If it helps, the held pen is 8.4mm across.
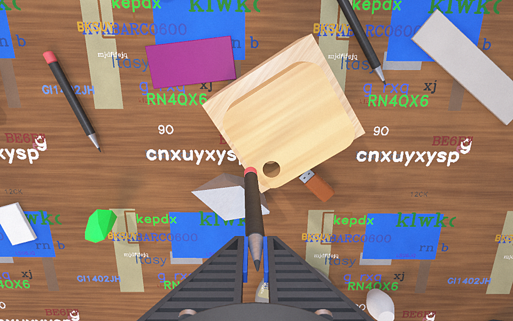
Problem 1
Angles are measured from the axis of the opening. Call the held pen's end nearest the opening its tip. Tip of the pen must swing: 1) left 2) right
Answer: 2
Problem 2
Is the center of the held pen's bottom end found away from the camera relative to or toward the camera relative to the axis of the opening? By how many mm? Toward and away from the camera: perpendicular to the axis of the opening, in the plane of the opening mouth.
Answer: Away, 0.7 mm
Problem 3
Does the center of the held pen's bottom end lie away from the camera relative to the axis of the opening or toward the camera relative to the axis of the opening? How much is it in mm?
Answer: Away, 0.7 mm
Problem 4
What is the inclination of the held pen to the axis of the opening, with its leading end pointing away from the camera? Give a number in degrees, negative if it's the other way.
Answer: -1
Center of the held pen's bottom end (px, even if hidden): (250, 172)
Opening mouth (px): (271, 169)
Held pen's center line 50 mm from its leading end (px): (253, 207)
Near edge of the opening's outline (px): (271, 160)
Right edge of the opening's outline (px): (280, 168)
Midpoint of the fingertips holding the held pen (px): (255, 241)
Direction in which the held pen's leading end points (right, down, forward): [-0.04, -0.32, 0.95]
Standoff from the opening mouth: 1.7 mm
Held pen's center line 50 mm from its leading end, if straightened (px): (249, 205)
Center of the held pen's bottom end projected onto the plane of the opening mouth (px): (250, 171)
